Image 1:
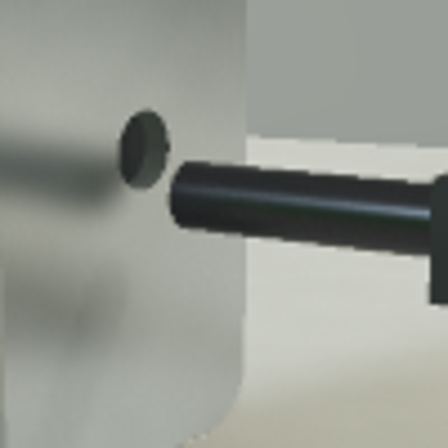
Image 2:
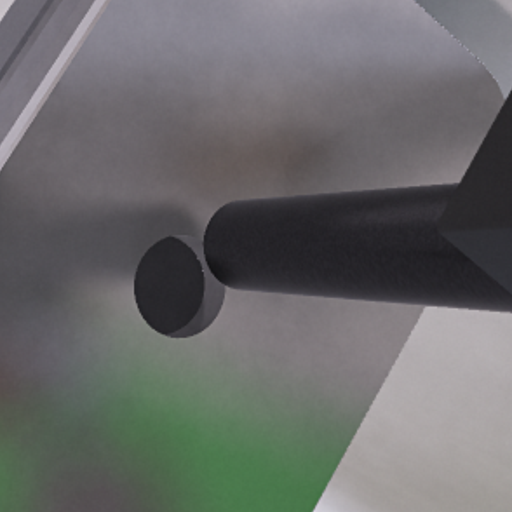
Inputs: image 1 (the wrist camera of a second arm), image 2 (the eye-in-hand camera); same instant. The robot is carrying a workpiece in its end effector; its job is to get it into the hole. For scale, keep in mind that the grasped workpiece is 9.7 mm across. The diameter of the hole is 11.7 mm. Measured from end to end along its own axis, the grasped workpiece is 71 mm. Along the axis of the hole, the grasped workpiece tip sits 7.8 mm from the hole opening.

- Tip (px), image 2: [244, 245]
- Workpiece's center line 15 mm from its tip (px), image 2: [334, 245]
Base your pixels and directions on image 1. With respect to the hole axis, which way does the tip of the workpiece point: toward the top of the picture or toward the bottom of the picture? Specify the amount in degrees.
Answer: 1 degree down
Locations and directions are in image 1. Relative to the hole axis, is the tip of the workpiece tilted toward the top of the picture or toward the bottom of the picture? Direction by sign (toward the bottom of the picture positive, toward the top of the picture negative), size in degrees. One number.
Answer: 1
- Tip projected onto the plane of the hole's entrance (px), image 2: [203, 244]
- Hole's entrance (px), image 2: [180, 286]
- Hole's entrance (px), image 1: [144, 150]
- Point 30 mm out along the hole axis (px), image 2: [368, 302]
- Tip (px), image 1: [188, 195]
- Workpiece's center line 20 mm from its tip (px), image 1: [311, 208]
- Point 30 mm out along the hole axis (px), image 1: [322, 172]
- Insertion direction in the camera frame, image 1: [-0.77, -0.07, 0.63]
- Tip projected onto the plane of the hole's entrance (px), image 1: [145, 188]
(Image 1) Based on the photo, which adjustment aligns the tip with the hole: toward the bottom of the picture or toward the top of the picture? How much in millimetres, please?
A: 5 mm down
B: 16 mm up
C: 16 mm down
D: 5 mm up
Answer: D
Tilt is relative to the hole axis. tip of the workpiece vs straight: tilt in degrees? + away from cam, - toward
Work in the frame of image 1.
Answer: -2°
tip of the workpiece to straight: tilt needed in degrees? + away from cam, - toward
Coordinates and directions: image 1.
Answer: +2°
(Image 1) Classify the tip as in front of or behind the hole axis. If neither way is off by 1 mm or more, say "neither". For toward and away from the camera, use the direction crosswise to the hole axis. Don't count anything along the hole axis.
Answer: Behind
